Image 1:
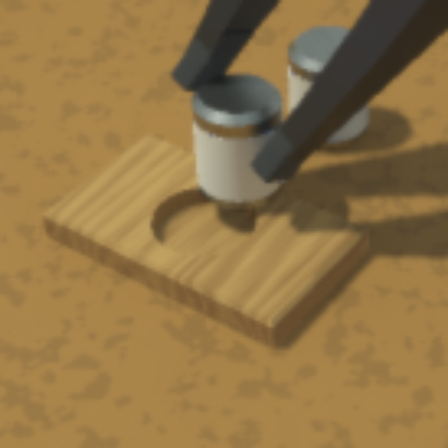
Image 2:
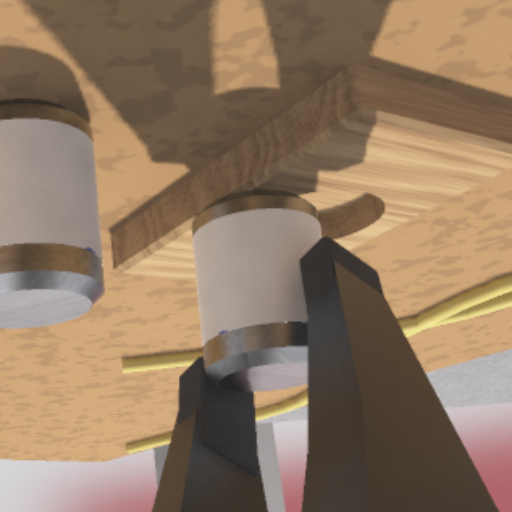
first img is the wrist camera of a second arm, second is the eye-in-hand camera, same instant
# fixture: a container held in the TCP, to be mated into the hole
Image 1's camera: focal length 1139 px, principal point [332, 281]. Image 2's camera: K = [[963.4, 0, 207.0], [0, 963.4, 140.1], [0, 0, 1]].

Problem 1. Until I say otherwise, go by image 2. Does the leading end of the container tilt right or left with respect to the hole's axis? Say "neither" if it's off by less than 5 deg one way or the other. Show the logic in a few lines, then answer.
Leading end at [253, 211]
20 mm back along its center line: [267, 319]
If it were straight, that would be at [270, 319]
The difference has a component of 2.9 px left
At about 5.9 px/mm, that's 2.9 / 5.9 = 0.5 mm
Its rear end leans asin(0.5 / 20) = 1° that way, so its leading end points right
Answer: neither

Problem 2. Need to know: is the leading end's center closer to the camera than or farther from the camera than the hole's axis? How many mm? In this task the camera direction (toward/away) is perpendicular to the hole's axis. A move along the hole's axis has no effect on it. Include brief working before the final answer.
Image 2: leading end at [253, 211], hole at [313, 219]
Image 1: leading end at [241, 188], hole at [204, 220]
Let g be the gap along the axis, d the offset away from image 2's camera, and s the offset to the right in image 2
s ≈ -10.5 mm
In image 2 it looks -3.4 mm out along the axis: 0.94 g + 0.35 d + 0.01 s = -3.4
In image 1 it looks 10.6 mm across the axis (right is positive): -1.0 d + 0.01 s = 10.6
Solving: g = 0.5 mm, d = -10.7 mm
Answer: 10.7 mm closer

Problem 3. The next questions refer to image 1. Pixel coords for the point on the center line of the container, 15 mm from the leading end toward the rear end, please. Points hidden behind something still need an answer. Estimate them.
[238, 142]

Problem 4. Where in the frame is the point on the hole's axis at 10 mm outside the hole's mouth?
[200, 190]

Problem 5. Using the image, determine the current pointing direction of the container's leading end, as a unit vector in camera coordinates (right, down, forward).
[-0.02, 0.74, 0.67]

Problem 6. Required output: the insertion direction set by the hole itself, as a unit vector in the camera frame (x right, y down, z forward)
[0.00, 0.72, 0.69]

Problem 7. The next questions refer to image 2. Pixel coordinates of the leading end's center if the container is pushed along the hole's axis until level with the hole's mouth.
[253, 208]

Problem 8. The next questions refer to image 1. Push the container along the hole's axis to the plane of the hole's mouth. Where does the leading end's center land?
[241, 190]

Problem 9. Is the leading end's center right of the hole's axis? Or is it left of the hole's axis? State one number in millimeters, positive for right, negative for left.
10.4

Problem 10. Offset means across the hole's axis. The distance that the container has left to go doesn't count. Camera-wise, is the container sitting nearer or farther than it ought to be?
farther

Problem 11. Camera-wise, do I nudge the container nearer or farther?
nearer
